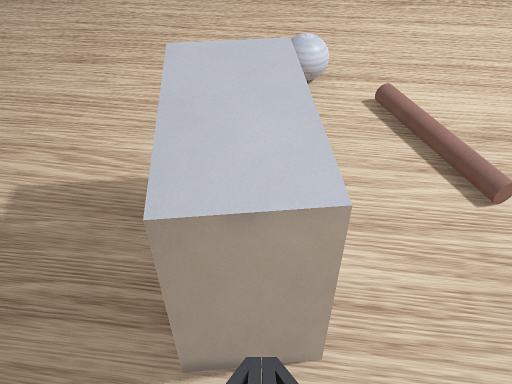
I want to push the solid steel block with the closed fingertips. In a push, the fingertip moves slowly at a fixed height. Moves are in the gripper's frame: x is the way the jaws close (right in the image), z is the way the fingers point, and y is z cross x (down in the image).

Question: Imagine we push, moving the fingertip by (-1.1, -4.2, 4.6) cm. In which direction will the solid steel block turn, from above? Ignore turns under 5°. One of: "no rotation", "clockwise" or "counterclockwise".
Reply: no rotation
